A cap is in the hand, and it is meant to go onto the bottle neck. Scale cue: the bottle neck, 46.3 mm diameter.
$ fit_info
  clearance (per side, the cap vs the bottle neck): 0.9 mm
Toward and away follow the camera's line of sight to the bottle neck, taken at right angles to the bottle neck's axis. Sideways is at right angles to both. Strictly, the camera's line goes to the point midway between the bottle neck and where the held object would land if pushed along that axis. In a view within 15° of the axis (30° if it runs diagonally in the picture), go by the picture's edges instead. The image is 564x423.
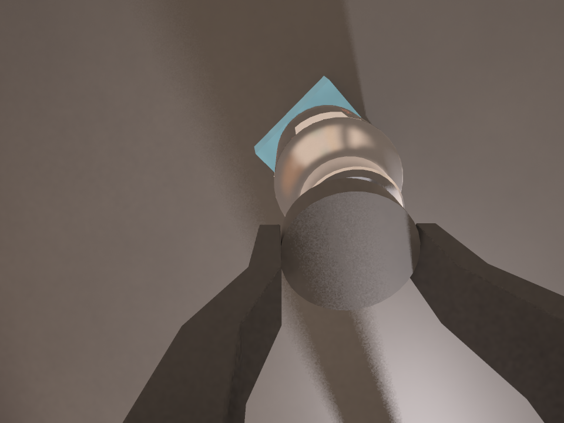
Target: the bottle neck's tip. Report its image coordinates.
(352, 217)
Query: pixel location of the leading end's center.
(342, 237)
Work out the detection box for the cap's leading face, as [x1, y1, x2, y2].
[281, 178, 406, 287]
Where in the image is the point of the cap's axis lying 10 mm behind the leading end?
(347, 250)
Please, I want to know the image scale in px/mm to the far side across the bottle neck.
2.0
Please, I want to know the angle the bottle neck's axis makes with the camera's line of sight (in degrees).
28°
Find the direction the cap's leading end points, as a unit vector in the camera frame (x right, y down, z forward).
[0.01, -0.42, 0.91]
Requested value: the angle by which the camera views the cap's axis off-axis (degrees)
31°
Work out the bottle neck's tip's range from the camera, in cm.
14.4 cm
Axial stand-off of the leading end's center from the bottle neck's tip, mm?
14.9 mm
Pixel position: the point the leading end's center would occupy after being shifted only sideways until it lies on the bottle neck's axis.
(359, 233)
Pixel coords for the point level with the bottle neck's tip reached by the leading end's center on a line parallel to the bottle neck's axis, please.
(337, 221)
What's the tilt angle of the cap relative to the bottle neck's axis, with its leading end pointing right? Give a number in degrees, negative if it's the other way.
0
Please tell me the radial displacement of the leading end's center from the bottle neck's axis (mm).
7.0 mm
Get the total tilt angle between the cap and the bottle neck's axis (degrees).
0°
